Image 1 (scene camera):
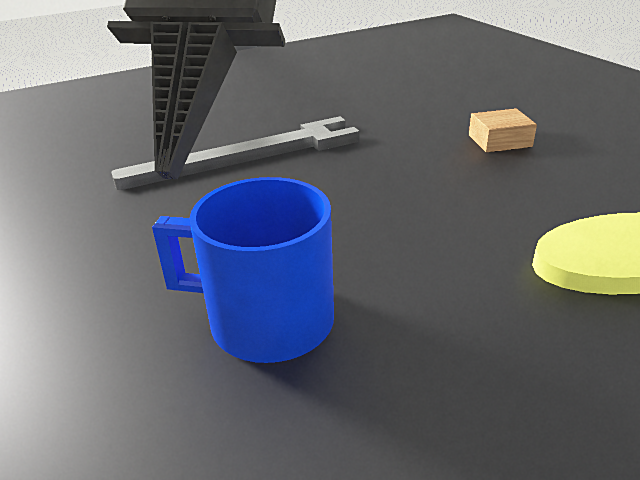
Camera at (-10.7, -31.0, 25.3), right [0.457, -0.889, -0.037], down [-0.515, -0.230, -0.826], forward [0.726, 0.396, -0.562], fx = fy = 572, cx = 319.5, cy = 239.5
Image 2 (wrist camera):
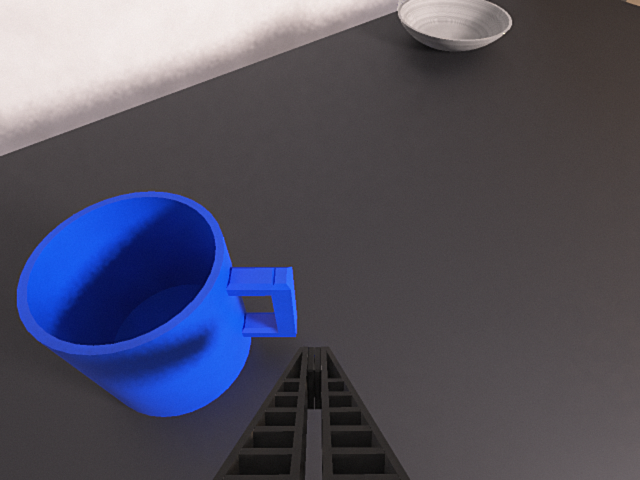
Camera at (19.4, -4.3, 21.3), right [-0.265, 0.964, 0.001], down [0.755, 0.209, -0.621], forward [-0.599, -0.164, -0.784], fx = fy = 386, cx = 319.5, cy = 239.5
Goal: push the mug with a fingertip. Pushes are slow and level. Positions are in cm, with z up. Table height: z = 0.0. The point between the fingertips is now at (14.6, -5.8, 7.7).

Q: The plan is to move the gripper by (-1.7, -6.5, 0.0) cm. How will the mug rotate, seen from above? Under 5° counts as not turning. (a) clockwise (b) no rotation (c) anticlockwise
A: b

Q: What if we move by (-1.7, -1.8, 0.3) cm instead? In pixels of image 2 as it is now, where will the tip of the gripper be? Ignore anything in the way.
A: (282, 306)

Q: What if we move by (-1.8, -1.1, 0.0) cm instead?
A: (299, 312)
